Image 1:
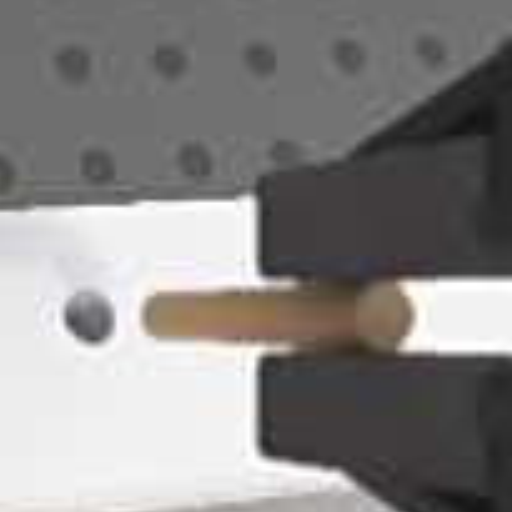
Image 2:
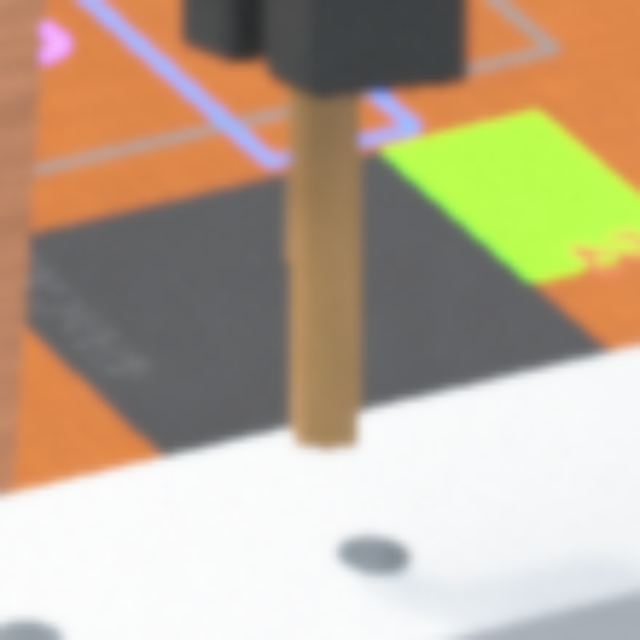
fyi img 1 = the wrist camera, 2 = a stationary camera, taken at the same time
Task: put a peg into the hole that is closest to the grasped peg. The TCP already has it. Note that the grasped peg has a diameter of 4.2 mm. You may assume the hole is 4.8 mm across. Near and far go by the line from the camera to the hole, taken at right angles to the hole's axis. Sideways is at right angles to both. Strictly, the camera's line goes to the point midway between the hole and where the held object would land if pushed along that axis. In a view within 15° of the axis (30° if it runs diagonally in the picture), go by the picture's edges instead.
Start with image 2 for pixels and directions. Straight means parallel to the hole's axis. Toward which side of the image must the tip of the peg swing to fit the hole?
Left
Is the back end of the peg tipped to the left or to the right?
left
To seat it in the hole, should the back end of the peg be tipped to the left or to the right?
right
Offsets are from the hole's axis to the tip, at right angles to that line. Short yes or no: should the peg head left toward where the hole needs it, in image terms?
No
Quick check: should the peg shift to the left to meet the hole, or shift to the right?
It should shift to the right.
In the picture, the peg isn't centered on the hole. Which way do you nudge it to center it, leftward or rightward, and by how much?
Rightward, 3 mm
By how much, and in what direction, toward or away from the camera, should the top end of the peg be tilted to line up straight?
17.7° toward the camera
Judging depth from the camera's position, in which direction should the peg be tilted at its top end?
Toward the camera's position
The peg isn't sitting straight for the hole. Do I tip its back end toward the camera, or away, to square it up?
Toward
